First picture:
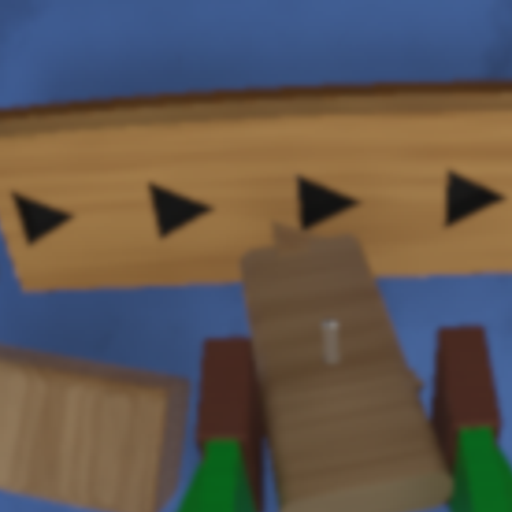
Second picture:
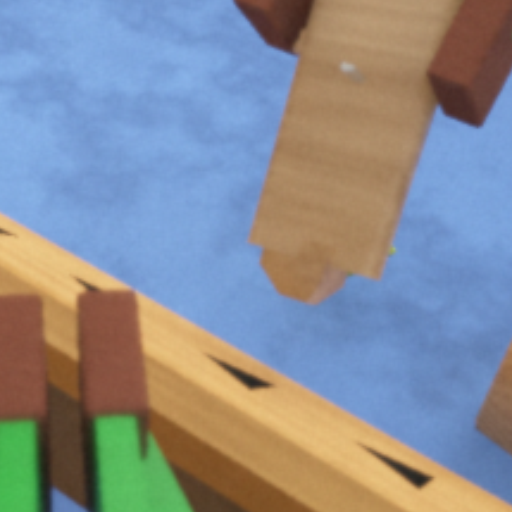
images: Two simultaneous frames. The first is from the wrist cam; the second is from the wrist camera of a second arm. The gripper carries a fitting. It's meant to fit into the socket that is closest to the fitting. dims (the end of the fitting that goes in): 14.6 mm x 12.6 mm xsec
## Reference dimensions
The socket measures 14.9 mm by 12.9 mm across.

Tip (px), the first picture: (294, 236)
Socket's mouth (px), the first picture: (319, 203)
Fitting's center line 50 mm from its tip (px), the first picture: (353, 456)
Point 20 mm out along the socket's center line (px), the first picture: (319, 269)
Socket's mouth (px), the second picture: (242, 375)
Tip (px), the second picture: (300, 300)
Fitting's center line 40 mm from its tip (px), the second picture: (373, 57)
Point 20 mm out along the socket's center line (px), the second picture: (296, 269)
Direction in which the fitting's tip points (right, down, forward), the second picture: [-0.28, 0.96, 0.06]
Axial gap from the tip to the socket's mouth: 16.1 mm
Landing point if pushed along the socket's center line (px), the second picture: (254, 389)
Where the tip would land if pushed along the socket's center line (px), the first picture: (297, 185)
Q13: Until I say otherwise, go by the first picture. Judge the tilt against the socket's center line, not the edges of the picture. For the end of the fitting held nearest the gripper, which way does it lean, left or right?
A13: right
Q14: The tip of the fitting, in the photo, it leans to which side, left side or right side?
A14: left
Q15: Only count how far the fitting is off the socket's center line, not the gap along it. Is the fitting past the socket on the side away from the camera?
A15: No
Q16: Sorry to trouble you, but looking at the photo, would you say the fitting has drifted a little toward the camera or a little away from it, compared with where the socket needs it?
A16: toward
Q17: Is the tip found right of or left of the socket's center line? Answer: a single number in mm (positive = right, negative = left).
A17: -4.5
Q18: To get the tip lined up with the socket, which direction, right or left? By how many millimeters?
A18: Right, 4.5 mm
